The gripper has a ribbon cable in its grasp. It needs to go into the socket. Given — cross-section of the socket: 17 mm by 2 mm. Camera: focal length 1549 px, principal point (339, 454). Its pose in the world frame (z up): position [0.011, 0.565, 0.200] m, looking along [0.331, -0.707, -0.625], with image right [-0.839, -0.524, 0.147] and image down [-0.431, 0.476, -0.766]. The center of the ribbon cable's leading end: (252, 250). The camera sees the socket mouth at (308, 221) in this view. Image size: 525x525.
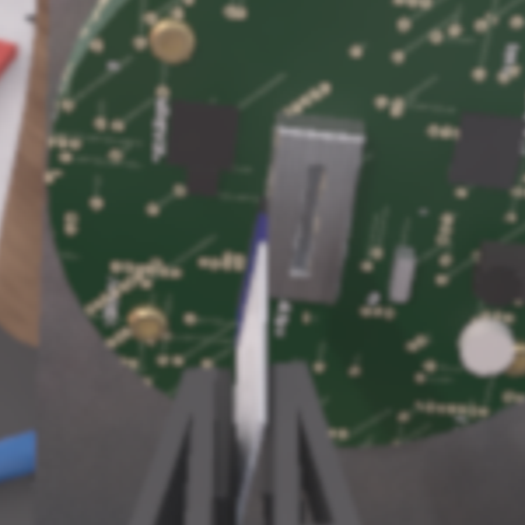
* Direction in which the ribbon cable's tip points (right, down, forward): [-0.03, -0.66, 0.75]
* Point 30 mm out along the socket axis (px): (316, 348)
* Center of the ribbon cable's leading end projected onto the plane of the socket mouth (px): (252, 173)
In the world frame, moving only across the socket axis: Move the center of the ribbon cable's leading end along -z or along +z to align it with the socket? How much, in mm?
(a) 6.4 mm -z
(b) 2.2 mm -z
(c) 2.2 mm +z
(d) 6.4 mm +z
a
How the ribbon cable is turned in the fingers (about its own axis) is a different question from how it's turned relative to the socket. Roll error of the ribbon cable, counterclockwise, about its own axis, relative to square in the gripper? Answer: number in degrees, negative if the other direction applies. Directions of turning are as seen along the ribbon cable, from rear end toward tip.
-14.2
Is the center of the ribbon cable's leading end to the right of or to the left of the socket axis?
Left
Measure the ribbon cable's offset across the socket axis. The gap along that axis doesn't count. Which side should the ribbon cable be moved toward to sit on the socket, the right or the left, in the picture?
right
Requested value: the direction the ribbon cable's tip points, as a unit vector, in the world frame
[0.56, -0.83, 0.04]
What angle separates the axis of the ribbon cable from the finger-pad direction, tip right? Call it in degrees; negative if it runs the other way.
0.5
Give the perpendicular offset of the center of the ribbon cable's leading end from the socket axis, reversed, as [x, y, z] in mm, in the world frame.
[-7.0, -4.8, -6.4]
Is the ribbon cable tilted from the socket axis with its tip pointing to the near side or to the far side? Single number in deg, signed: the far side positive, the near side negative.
-2.1
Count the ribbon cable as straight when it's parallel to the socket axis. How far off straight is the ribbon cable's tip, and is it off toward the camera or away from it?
2.1°, toward the camera
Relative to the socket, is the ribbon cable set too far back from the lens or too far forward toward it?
Too far forward toward the lens, 7.6 mm.
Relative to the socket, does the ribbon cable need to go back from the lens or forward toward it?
Back from the lens, 7.6 mm.
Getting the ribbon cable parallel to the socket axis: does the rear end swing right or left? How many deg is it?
Right, 1.0°
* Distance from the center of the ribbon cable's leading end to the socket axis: 10.6 mm
